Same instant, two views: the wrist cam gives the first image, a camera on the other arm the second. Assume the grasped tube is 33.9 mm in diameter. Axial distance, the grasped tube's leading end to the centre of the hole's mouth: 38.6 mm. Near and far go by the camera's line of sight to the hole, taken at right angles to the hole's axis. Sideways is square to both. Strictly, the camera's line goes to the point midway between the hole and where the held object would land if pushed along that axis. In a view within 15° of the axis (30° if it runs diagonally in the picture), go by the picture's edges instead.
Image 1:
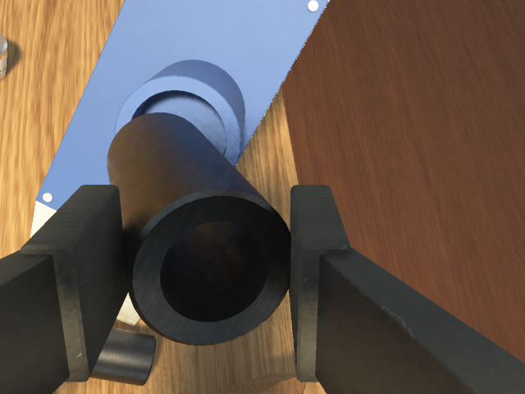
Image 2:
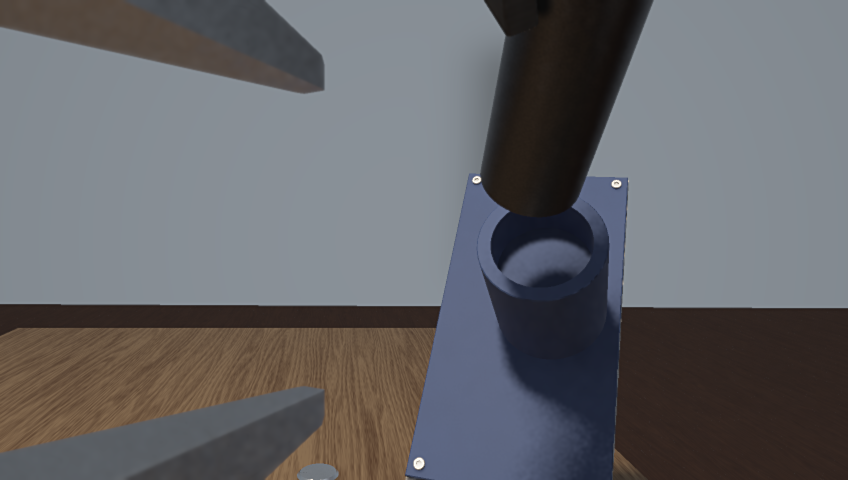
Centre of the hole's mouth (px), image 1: (177, 139)
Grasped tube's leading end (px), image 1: (159, 163)
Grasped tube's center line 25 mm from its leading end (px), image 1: (171, 185)
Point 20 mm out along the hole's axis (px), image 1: (169, 153)
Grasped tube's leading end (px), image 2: (530, 178)
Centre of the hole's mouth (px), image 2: (541, 242)
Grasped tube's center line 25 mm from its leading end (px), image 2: (546, 121)
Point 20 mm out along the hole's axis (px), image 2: (537, 213)
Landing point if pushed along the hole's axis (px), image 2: (539, 239)
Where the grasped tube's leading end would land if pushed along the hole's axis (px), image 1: (177, 135)
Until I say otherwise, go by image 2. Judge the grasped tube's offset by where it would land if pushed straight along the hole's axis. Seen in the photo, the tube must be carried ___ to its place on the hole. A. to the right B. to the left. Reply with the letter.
A
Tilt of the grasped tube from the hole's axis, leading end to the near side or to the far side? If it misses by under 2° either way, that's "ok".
Near side
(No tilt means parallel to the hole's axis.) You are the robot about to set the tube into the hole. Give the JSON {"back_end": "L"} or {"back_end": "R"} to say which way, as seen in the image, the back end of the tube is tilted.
{"back_end": "R"}
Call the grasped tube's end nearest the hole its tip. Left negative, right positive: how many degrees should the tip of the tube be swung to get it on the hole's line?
17°
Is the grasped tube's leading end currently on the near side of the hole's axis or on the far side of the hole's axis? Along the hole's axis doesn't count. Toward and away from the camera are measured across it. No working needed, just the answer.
Far side
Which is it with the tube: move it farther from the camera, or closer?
Move it closer to the camera, 1.6 mm.
